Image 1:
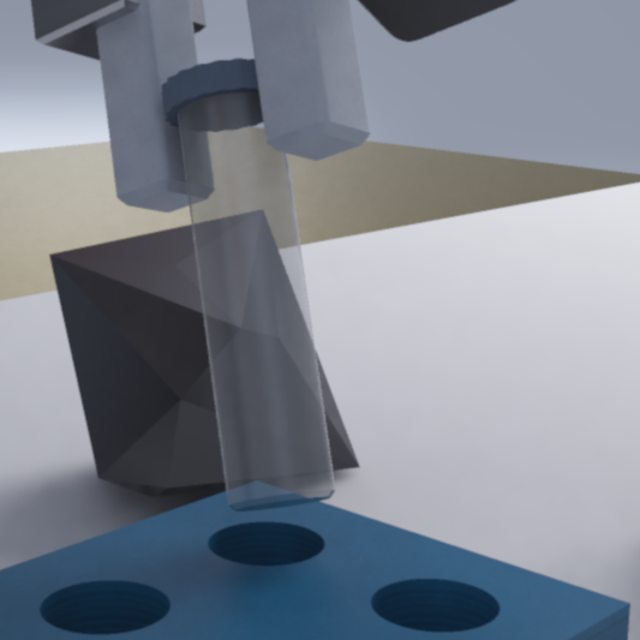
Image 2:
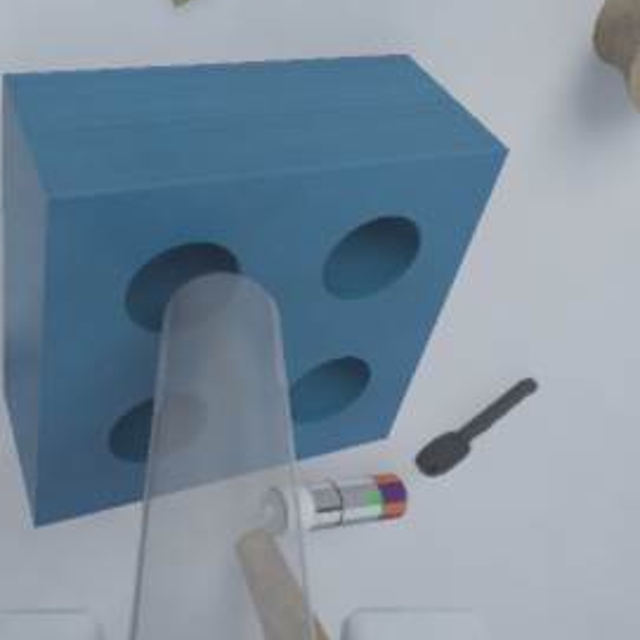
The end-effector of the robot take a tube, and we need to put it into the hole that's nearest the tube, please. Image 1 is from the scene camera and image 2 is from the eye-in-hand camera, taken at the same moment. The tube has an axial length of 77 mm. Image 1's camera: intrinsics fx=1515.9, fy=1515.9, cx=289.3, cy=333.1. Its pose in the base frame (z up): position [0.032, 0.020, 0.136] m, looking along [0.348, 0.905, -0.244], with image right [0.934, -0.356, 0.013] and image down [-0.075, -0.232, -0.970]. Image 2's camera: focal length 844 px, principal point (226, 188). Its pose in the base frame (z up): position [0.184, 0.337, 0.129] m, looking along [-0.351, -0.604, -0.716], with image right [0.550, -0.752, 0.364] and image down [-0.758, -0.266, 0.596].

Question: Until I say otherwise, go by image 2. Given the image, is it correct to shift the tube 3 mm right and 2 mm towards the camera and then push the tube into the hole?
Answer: No. That move goes the wrong way. Swing the tube's back end 15° right and 21° away from the camera, pivoting on its tip. Shift the tube 3 mm left and 2 mm towards the camera. Then guide it straight in.
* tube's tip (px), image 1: (282, 504)
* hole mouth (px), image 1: (266, 543)
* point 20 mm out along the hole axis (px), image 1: (267, 434)
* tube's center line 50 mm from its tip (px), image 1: (244, 224)
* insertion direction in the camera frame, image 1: [-0.01, 0.97, 0.24]
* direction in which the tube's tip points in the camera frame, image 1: [0.14, 0.98, -0.17]
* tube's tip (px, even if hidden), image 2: (221, 319)
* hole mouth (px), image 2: (183, 289)
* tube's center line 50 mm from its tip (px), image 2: (222, 578)
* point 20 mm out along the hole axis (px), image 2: (227, 379)
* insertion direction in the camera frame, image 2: [-0.36, -0.60, 0.72]
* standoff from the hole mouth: 8 mm
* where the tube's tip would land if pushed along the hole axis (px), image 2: (204, 285)
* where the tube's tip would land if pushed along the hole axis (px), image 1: (282, 548)
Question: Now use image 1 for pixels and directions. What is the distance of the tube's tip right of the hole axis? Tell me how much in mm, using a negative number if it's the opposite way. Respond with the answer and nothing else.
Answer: 3
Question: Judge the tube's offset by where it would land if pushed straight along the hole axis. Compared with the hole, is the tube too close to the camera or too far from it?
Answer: Too close
